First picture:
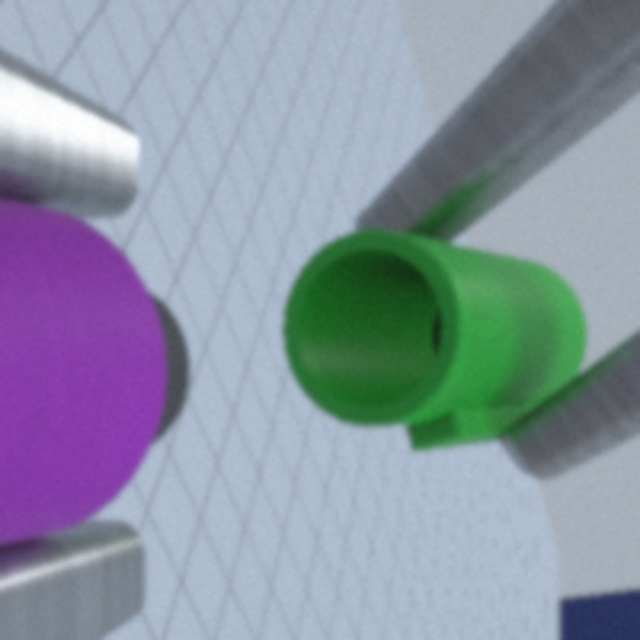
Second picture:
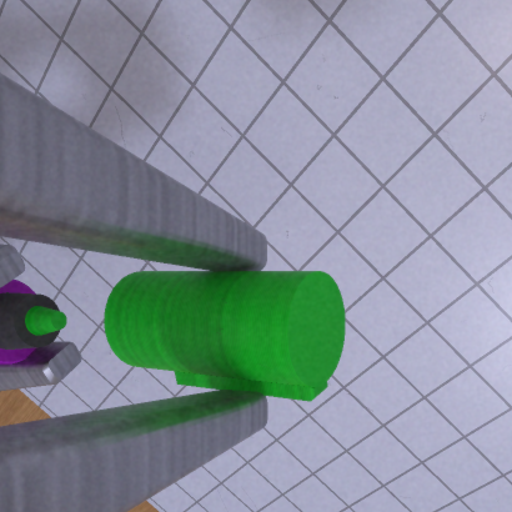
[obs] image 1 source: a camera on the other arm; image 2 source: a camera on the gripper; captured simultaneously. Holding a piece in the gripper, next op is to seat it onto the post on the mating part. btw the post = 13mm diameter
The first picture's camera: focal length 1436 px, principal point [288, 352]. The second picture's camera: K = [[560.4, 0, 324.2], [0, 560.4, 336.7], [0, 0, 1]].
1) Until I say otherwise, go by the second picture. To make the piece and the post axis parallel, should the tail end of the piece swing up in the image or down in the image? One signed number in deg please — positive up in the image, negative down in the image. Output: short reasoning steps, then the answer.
Leading end at [142, 319]
30 mm back along its center line: [280, 327]
If it were straight, that would be at [285, 317]
The difference has a component of 9.5 px down in the image
At about 6.37 px/mm, that's 9.5 / 6.37 = 1.5 mm
Its tail end leans asin(1.5 / 30) = 3° that way, so its leading end points up in the image
Final answer: 3
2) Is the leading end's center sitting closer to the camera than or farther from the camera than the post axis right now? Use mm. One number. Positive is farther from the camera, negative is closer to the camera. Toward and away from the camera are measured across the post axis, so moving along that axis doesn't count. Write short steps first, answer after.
The second picture: leading end at [142, 319], post at [59, 320]
The first picture: leading end at [368, 328], post at [160, 368]
Let g be the gap along the axis, d the offset away from the second picture's camera, and s the offset downward in the second picture
s ≈ 0.0 mm
In the second picture it looks 13.7 mm out along the axis: 0.62 g + 0.78 d = 13.7
In the first picture it looks 18.1 mm out along the axis: 0.48 g - 0.73 d + 0.49 s = 18.1
Solving: g = 29.2 mm, d = -5.6 mm
Final answer: -5.6
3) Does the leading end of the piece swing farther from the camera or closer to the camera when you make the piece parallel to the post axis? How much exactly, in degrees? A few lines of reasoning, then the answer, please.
Leading end at [142, 319]
30 mm back along its center line: [280, 327]
If it were straight, that would be at [285, 317]
The difference has a component of 5.2 px closer to the camera
At about 3.23 px/mm, that's 5.2 / 3.23 = 1.6 mm
Its tail end leans asin(1.6 / 30) = 3° that way, so its leading end points farther from the camera
Final answer: 3° closer
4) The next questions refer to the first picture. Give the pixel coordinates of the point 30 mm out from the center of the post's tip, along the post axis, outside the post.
[324, 364]
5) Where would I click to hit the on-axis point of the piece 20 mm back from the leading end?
[452, 333]
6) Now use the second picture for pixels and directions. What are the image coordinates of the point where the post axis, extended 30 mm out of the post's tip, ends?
[168, 318]
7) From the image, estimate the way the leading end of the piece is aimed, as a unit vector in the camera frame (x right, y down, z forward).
[-0.87, -0.06, 0.49]
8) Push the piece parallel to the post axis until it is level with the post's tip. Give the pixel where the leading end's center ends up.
[35, 320]
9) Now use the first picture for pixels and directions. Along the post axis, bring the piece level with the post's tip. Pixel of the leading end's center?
[219, 321]
